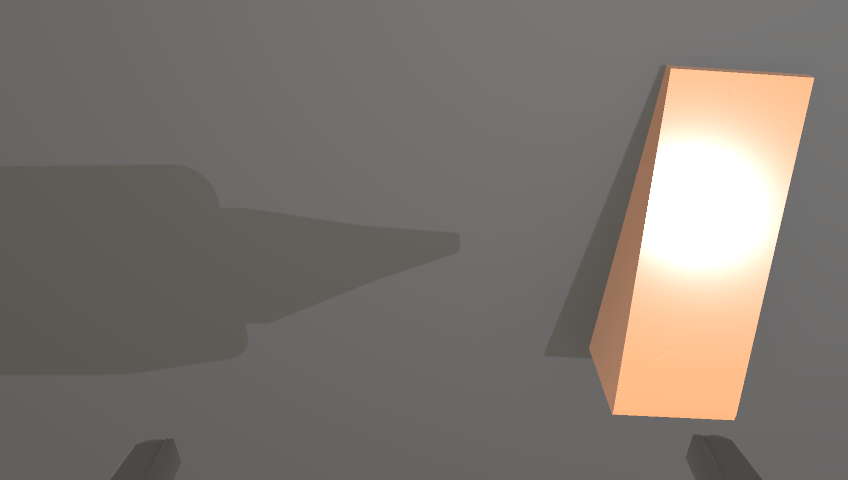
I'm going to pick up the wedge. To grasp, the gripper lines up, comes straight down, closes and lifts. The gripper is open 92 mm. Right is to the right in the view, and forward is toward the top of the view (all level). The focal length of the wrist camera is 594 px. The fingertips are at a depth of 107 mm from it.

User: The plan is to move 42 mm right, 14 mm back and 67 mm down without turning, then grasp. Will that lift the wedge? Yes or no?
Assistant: No

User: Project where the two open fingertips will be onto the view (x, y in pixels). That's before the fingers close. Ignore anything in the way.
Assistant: (414, 292) and (734, 289)
